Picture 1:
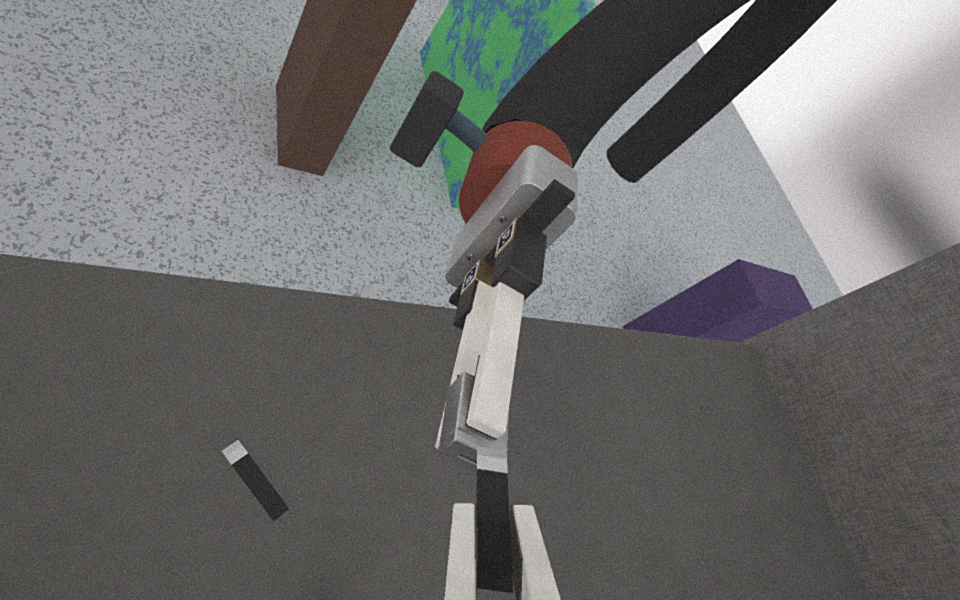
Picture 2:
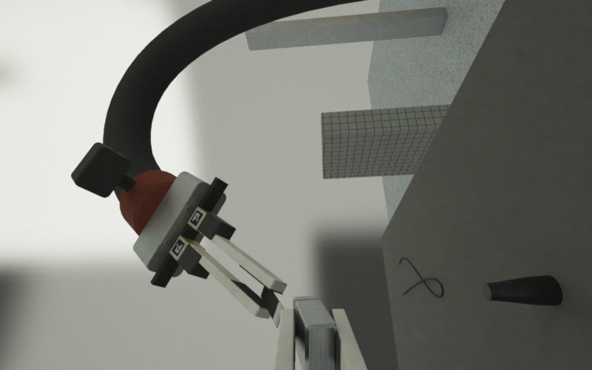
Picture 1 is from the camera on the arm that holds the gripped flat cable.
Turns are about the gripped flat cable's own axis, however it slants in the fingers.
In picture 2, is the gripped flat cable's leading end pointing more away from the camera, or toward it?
Toward
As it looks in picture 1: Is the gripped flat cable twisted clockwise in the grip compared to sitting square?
Yes
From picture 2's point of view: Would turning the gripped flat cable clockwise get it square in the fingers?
Yes
